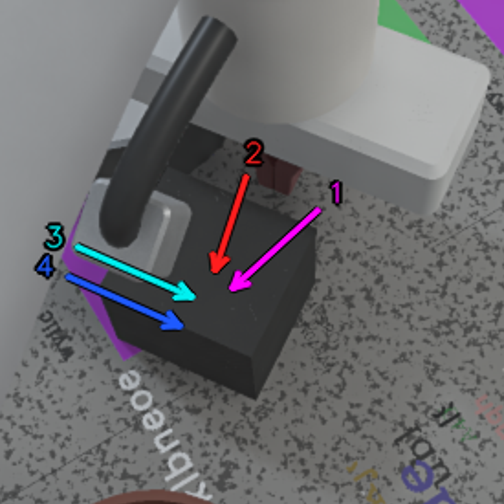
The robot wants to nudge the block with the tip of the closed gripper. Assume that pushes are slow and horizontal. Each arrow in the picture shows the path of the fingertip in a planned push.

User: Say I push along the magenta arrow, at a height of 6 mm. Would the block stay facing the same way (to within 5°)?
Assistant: Yes.
